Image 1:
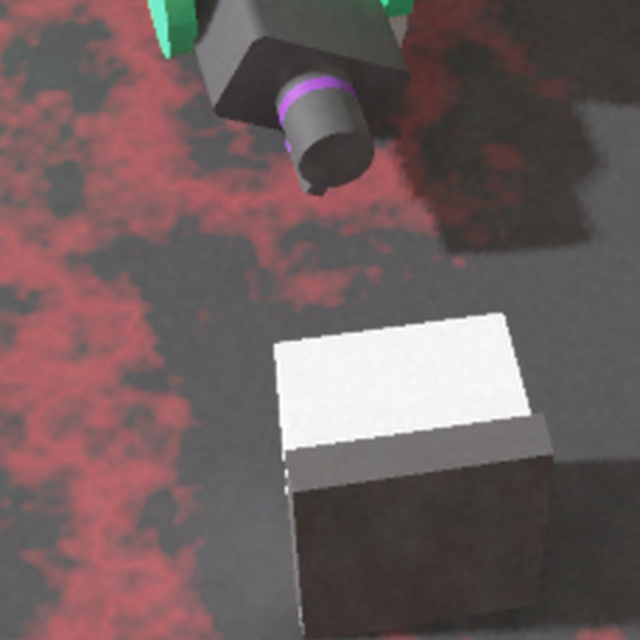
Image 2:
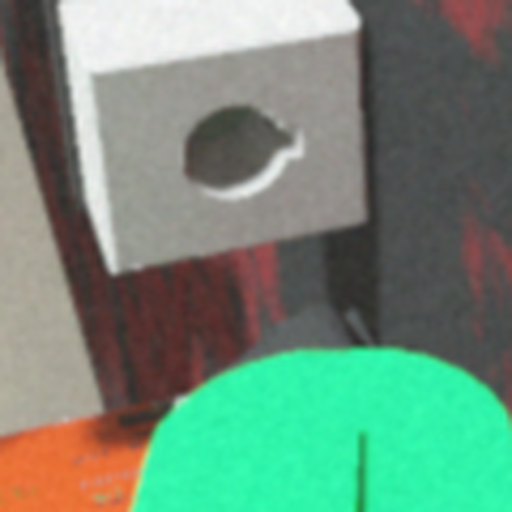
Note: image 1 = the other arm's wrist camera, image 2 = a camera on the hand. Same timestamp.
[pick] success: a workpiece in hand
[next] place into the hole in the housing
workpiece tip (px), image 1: [336, 160]
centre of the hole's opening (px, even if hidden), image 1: [389, 403]
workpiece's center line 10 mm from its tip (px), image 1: [310, 86]
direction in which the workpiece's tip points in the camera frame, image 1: [0.29, 0.82, -0.49]
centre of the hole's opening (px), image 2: [234, 152]
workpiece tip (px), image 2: [301, 360]
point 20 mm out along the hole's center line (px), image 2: [299, 292]
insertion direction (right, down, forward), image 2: [-0.36, -0.53, 0.77]
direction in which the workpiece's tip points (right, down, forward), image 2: [-0.34, -0.45, 0.82]
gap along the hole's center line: 28 mm
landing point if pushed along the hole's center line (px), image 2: [210, 155]
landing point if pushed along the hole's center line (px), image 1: [388, 390]
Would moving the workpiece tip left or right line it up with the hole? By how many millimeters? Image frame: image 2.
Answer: right, 2 mm
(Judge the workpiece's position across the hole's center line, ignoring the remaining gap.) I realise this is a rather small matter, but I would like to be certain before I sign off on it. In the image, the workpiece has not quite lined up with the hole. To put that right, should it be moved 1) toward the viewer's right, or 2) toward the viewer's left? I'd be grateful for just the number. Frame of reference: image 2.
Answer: 1
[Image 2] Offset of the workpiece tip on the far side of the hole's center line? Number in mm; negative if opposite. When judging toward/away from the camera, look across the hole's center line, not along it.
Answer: -1
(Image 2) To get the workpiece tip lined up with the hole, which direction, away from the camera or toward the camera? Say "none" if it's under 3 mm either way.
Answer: none
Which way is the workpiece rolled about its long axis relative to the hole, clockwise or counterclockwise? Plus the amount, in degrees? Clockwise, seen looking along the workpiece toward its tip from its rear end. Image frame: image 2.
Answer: counterclockwise, 29 degrees
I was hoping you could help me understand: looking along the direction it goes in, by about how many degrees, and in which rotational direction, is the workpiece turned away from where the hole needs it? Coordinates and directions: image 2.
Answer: 29° counterclockwise
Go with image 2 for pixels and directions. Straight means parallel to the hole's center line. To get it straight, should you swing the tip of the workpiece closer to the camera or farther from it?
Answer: closer
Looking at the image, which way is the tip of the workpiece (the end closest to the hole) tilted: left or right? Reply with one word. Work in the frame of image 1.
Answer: right
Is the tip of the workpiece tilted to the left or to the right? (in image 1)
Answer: The tip is tilted to the right.
